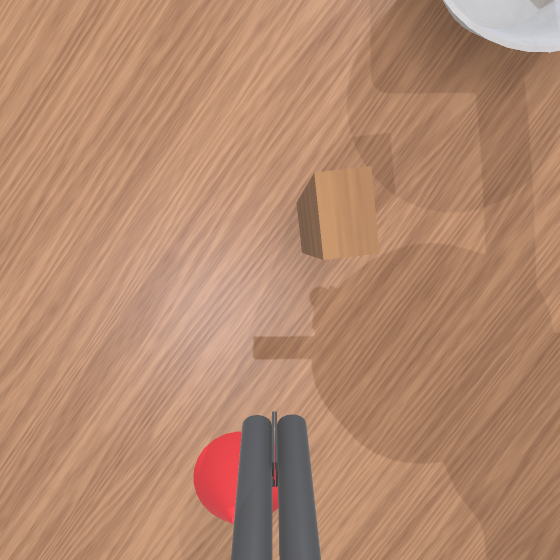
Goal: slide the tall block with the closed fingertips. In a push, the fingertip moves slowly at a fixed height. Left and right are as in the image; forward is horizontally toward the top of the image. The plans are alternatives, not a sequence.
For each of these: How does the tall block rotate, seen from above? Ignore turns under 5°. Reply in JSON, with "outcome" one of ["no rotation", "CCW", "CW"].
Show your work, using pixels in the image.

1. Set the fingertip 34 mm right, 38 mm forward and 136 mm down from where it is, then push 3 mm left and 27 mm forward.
Center of mass: (327, 221)
Path: (322, 283) to (318, 244)
The line of the push goes through the center of mass.
That leaves almost no lever to turn it.
Answer: {"outcome": "no rotation"}

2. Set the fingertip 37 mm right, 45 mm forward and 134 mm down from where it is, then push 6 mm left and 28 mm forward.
Center of mass: (327, 221)
Path: (327, 273) to (319, 233)
The line of the push goes through the center of mass.
That leaves almost no lever to turn it.
Answer: {"outcome": "no rotation"}

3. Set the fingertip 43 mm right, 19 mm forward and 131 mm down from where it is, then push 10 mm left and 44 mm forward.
Center of mass: (327, 221)
Path: (336, 311) to (321, 247)
Looking along the push, its line passes 1 mm left of the center of mass.
That leaves almost no lever to turn it.
Answer: {"outcome": "no rotation"}
